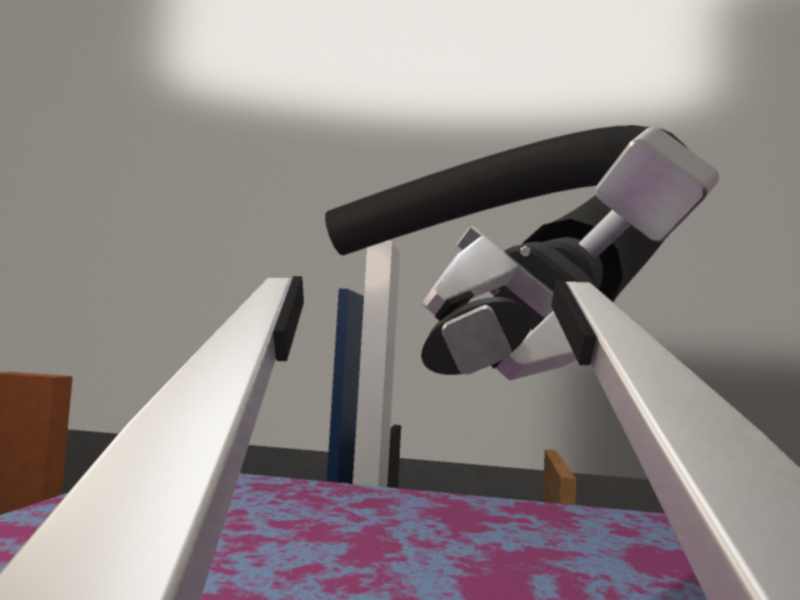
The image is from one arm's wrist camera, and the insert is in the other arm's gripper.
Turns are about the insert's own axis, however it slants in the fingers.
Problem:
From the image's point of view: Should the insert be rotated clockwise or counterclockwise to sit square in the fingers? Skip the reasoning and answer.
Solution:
counterclockwise
